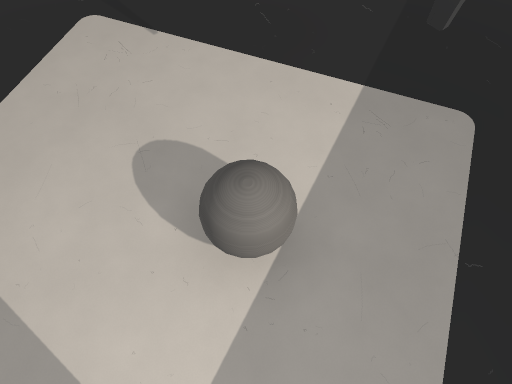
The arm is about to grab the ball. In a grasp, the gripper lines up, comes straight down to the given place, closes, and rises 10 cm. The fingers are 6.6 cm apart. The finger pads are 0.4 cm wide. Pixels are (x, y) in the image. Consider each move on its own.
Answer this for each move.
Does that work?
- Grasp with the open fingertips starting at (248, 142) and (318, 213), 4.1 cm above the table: No
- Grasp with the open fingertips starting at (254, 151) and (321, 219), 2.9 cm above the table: No
